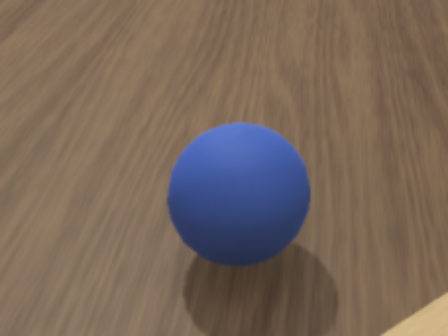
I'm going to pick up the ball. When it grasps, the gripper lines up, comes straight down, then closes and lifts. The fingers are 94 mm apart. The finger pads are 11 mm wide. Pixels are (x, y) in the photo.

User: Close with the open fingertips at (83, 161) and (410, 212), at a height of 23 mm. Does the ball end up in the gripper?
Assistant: Yes
